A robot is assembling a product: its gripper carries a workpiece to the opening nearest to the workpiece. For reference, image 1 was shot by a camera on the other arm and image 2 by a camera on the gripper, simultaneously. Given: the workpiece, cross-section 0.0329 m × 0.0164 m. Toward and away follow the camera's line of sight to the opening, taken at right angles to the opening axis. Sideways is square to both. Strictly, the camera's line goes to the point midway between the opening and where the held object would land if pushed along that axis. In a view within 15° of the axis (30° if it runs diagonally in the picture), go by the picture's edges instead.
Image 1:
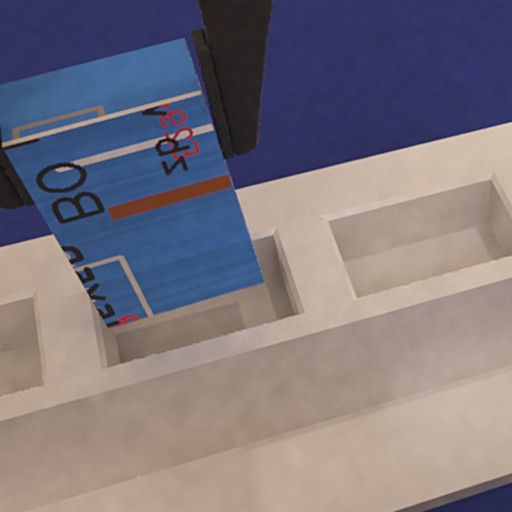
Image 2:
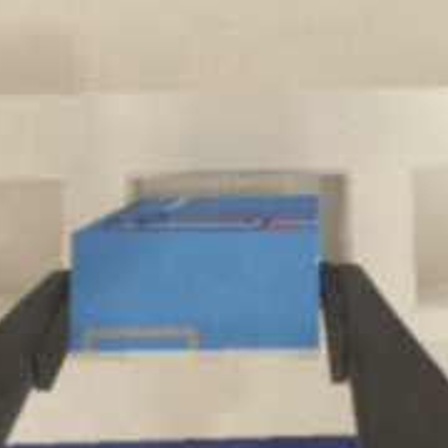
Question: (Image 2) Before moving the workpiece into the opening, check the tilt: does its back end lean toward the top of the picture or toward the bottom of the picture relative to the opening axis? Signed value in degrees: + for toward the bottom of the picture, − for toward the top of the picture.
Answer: -1
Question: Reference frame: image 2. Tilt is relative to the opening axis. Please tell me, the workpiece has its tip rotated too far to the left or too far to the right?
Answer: Too far to the right.
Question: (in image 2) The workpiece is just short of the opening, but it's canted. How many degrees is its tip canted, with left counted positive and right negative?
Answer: -3°
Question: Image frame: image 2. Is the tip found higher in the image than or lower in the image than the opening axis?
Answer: higher
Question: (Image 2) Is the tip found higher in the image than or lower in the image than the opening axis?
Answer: higher
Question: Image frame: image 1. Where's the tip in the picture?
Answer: [180, 276]
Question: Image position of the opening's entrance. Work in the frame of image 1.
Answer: [193, 294]
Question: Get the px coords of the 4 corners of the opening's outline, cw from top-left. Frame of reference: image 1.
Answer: [91, 278], [272, 231], [298, 310], [106, 363]
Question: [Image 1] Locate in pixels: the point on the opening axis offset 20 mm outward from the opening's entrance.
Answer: [172, 231]
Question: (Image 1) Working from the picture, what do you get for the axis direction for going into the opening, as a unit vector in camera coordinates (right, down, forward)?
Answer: [0.00, 0.60, 0.80]
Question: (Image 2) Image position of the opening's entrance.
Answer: [239, 241]
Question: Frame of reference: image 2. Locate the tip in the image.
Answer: [230, 241]
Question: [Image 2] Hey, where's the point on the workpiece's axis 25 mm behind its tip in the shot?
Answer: [215, 263]
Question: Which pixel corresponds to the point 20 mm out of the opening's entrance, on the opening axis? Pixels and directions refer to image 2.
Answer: [235, 259]
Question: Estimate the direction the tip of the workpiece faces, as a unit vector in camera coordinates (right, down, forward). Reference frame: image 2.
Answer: [0.02, 0.12, 0.99]
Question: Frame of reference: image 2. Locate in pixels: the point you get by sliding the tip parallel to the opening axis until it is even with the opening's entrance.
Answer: [231, 237]
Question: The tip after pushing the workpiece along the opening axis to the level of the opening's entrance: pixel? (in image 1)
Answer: [186, 293]
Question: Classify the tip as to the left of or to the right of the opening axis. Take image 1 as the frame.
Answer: left
